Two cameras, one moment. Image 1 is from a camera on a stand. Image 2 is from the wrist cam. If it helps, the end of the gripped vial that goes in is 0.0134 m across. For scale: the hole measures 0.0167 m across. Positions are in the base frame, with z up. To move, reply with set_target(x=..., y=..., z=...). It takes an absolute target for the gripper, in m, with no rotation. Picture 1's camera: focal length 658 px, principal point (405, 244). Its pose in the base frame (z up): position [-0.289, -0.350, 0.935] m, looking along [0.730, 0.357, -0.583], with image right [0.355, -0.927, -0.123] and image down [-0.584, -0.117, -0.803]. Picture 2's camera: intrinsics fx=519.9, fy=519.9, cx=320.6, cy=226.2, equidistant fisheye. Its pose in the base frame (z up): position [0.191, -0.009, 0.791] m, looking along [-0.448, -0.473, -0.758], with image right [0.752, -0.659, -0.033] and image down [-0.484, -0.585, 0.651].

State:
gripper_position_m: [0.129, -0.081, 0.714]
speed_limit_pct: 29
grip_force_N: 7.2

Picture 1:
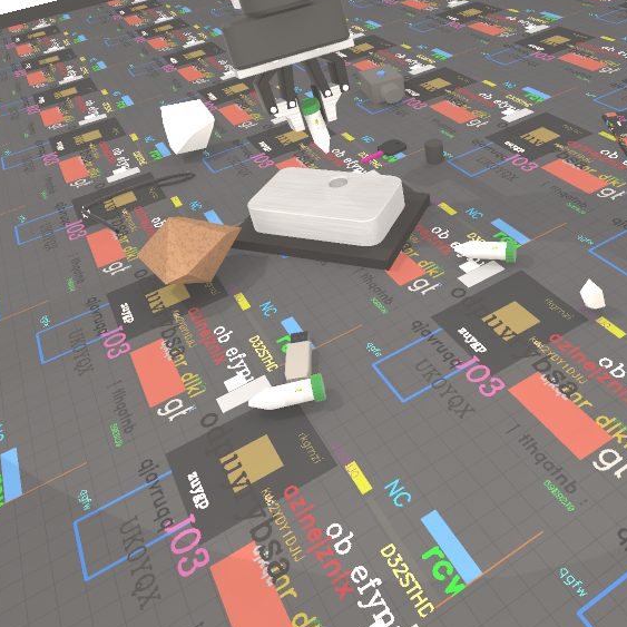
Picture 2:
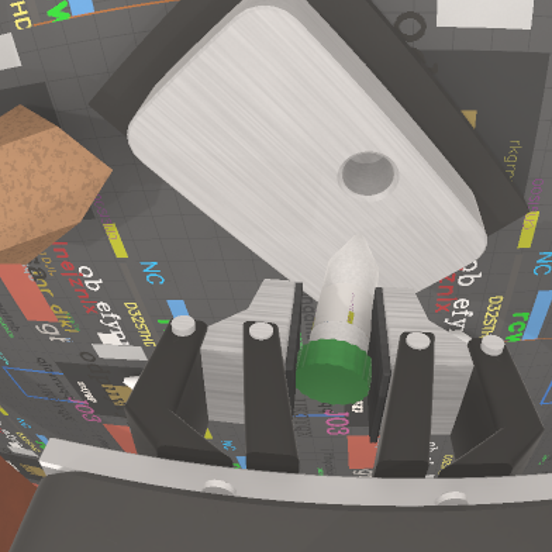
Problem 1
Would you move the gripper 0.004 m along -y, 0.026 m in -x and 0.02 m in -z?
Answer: set_target(x=0.103, y=-0.085, z=0.694)
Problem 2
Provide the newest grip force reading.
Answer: 7.2 N
